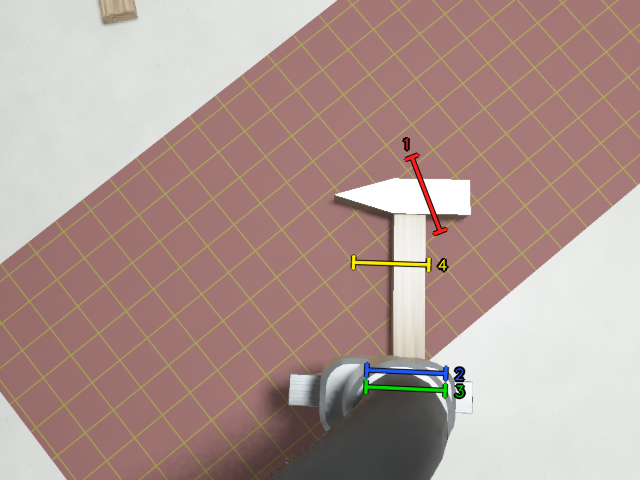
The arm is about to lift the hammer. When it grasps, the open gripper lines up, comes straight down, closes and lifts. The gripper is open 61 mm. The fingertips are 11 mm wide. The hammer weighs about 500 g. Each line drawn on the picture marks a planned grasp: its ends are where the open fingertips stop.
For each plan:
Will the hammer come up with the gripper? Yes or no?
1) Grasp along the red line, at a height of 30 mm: No
